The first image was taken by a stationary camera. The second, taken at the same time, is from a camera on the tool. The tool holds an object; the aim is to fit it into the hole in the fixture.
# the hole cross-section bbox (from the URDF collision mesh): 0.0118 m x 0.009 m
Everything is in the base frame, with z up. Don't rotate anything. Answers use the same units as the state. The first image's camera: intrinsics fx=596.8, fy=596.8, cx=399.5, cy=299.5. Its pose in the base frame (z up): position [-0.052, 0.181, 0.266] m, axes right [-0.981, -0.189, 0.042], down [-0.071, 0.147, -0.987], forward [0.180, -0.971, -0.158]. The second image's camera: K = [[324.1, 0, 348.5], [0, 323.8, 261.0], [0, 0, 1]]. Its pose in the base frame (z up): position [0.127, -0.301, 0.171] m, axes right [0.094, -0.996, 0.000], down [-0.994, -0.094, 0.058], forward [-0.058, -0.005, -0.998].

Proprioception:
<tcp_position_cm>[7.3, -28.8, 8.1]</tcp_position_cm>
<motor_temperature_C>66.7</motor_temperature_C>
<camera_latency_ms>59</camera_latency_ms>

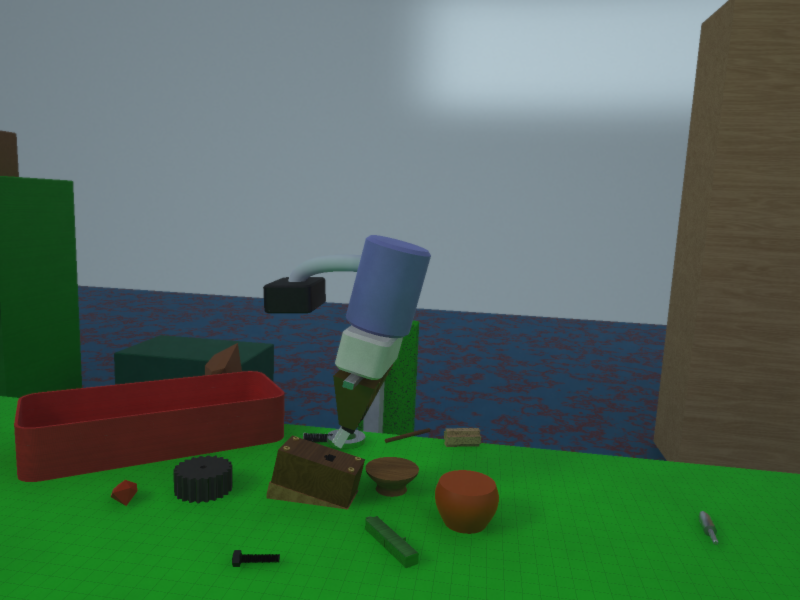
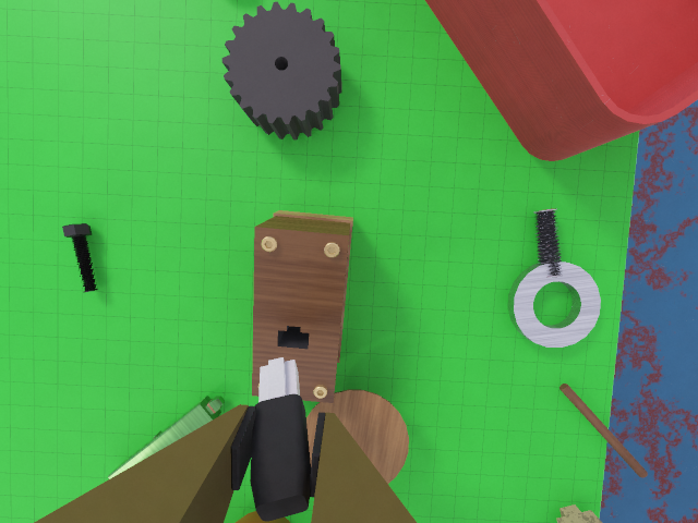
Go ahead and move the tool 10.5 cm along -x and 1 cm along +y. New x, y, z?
[-3.2, -27.8, 8.1]
